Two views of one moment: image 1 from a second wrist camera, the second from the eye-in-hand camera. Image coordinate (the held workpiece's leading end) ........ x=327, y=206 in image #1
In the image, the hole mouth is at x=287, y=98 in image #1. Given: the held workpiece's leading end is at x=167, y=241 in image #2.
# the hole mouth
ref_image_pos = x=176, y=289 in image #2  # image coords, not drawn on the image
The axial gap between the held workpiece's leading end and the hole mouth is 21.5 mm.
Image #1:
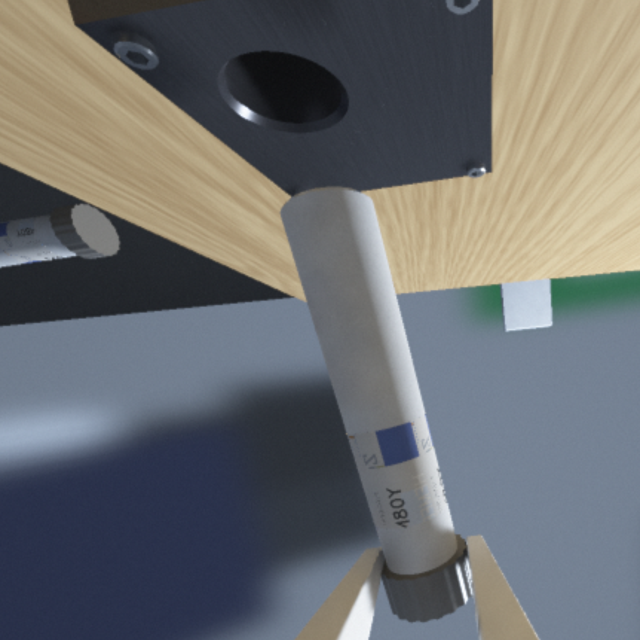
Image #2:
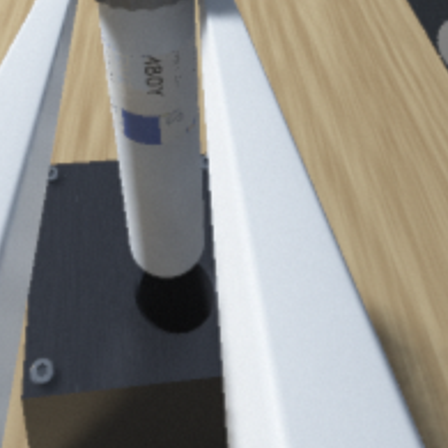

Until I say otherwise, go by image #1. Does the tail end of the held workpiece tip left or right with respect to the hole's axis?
Right
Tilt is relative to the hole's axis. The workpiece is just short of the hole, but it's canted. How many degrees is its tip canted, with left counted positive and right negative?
+6°
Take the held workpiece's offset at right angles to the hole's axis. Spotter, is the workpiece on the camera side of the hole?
No
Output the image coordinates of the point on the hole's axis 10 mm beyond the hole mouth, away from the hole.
x=297, y=148
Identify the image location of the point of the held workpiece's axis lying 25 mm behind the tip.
x=356, y=311
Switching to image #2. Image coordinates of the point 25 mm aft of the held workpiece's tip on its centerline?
x=162, y=187
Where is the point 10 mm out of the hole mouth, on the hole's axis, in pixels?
x=178, y=271
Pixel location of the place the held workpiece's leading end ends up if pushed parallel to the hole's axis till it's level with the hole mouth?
x=164, y=282
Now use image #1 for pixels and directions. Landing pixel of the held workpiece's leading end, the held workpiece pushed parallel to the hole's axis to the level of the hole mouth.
x=308, y=103
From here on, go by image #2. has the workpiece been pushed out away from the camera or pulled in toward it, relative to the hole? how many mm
pushed out away from the camera, 1.8 mm
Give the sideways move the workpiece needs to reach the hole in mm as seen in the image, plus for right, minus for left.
+4.3 mm
